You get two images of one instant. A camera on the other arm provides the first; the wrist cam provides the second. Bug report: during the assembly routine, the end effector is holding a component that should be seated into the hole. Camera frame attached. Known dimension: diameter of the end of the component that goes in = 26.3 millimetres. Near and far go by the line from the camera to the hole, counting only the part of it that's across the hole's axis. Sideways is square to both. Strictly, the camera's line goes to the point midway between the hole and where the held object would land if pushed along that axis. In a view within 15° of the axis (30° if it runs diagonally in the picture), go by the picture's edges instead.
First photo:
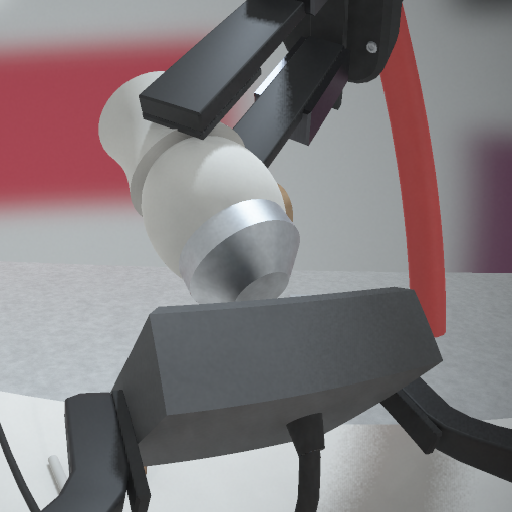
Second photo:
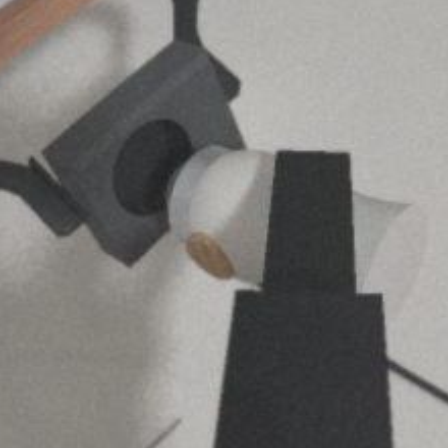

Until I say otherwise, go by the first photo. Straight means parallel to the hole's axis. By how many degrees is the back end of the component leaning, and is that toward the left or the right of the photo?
10°, toward the left.

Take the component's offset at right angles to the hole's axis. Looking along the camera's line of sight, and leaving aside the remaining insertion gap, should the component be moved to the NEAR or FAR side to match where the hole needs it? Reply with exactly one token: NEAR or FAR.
NEAR

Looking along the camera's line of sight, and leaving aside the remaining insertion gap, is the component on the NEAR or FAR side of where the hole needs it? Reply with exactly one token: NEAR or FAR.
FAR

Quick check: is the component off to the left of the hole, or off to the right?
It's off to the left.
